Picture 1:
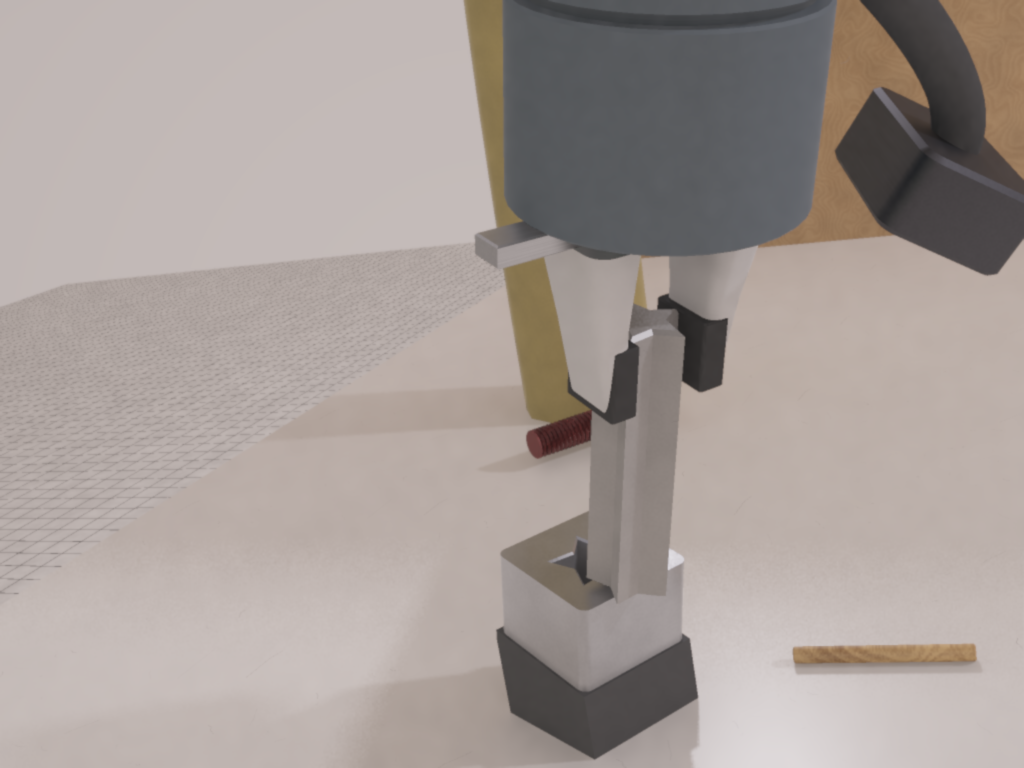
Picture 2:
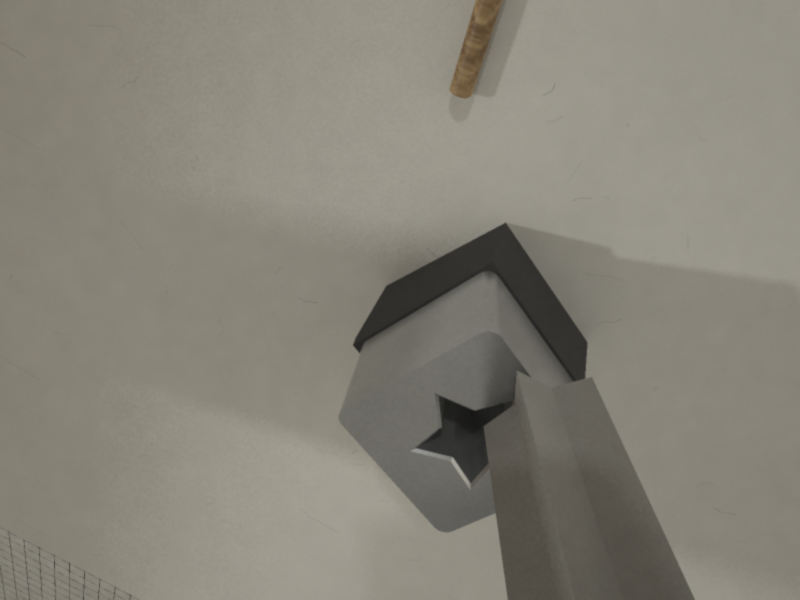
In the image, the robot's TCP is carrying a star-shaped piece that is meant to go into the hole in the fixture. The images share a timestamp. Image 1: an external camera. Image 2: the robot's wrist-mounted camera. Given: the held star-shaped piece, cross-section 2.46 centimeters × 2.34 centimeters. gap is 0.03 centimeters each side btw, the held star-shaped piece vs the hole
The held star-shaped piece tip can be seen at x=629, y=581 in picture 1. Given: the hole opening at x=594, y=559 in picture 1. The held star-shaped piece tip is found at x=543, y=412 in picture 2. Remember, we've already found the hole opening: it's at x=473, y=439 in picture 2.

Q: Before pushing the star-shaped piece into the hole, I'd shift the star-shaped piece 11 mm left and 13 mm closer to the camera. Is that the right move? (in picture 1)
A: Not yet. That move goes the wrong way. Tilt the star-shaped piece's tail end 2 degrees left and 4 degrees farther from the camera, pivoting on its tip. Twist it 5 degrees counterclockwise, as seen from its tail end. Move the star-shaped piece 11 mm left and 13 mm farther from the camera. Then guide it straight in.
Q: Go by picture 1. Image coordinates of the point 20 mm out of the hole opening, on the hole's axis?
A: x=593, y=504
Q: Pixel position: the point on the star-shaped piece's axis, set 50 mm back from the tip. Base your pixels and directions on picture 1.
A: x=637, y=442
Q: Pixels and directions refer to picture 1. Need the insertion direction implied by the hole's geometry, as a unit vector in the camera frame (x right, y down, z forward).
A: [0.04, 0.90, 0.43]
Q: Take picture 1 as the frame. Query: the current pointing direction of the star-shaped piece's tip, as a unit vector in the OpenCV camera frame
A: [0.01, 0.86, 0.50]
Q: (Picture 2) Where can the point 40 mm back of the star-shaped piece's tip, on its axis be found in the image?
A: x=591, y=571
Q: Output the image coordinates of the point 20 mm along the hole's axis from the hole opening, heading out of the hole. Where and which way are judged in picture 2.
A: x=471, y=508
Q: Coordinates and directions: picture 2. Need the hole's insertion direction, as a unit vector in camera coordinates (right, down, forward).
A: [0.12, -0.45, 0.89]
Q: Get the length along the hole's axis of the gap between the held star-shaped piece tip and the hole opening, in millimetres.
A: 1 mm
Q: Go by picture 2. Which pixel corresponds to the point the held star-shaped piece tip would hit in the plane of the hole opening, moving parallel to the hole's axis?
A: x=543, y=410
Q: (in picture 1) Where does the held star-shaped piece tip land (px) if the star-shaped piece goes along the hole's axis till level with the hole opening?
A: x=629, y=584
